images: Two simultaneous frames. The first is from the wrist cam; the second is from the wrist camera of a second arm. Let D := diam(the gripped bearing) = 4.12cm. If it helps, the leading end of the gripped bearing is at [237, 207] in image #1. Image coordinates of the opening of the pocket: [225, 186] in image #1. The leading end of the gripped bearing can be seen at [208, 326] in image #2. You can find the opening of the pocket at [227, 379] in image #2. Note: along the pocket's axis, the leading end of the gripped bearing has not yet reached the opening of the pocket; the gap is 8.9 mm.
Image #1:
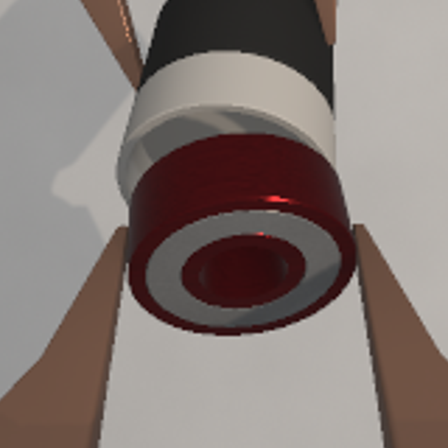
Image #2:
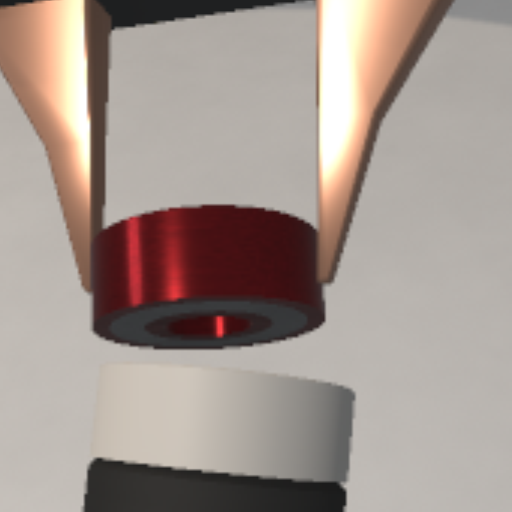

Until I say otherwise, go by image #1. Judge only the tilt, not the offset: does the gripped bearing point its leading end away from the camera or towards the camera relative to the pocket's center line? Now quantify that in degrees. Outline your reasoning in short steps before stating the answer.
If it were straight, the gripped bearing would be seen about 49° from end-on
It's seen about 51° from end-on
Its back end leans 51 - 49 = 2° away from the camera, so its leading end points towards the camera
Final answer: towards, 2°

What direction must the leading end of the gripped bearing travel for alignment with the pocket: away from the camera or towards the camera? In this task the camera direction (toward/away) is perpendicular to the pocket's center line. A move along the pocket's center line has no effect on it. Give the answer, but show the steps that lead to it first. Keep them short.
Image #1: leading end at [237, 207], pocket at [225, 186]
Image #2: leading end at [208, 326], pocket at [227, 379]
Let g be the gap along the axis, d the offset away from image #1's camera, and s the offset to the right in image #1
s ≈ 2.8 mm
In image #1 it looks 3.8 mm out along the axis: 0.74 g + 0.67 d - 0.01 s = 3.8
In image #2 it looks 9.1 mm out along the axis: 1.0 g - 0.07 d - 0.03 s = 9.1
Solving: g = 8.9 mm, d = -4.1 mm
Final answer: away

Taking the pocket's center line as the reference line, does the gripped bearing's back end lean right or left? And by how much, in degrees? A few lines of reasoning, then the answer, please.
Leading end at [237, 207]
10 mm back along its center line: [241, 250]
If it were straight, that would be at [232, 249]
The difference has a component of 9.1 px right
At about 5.45 px/mm, that's 9.1 / 5.45 = 1.7 mm
Its back end leans asin(1.7 / 10) = 10° that way, so its leading end points left
Final answer: right, 10°
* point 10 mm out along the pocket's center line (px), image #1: [220, 224]
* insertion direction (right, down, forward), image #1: [0.07, -0.59, 0.80]
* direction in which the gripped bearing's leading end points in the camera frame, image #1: [-0.10, -0.62, 0.78]
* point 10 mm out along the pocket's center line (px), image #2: [232, 324]
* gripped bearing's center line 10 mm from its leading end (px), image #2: [206, 272]
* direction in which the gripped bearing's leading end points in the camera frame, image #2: [0.04, 0.98, -0.18]
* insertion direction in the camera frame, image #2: [-0.10, 0.99, -0.10]
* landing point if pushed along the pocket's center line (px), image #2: [203, 376]
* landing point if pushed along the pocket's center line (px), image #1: [240, 173]

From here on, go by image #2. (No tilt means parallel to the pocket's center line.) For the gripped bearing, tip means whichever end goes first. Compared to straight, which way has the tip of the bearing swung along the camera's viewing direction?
Toward the camera

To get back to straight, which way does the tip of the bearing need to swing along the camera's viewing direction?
Away from the camera
